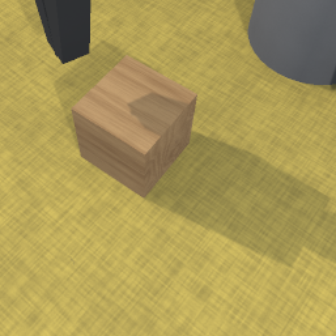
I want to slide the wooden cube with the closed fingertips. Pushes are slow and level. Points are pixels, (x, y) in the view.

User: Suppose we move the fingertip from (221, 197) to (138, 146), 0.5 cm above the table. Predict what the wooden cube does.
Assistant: It slides along with almost no turn.
